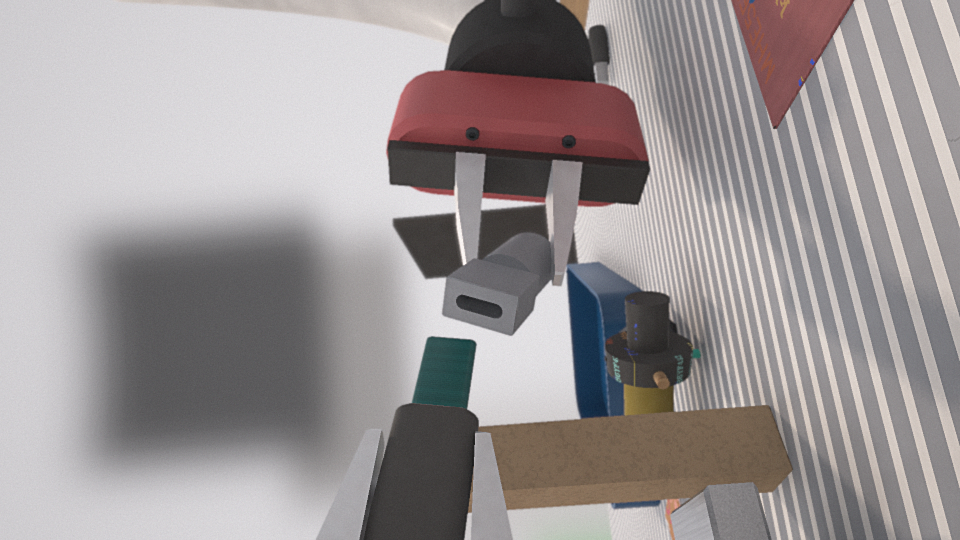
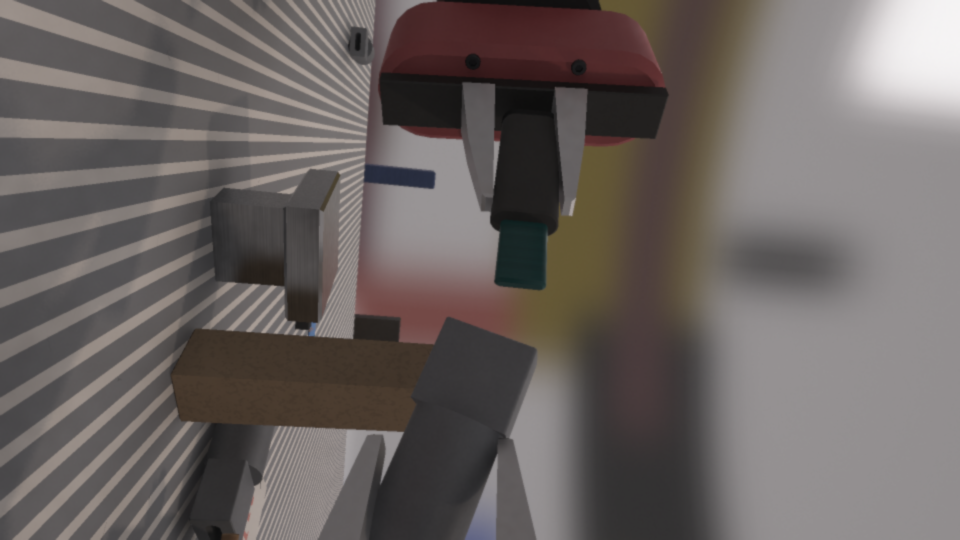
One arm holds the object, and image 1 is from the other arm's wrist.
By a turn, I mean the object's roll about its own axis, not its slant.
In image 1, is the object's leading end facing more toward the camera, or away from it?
Toward

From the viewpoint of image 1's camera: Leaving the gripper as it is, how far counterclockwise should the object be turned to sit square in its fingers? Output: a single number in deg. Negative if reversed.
3.2

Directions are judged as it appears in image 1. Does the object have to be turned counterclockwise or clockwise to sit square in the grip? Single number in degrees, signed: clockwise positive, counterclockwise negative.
-3.2

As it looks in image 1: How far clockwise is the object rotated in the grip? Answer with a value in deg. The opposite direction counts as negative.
3.2

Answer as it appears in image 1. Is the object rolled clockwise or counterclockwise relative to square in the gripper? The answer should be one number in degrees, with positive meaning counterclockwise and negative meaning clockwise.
-3.2
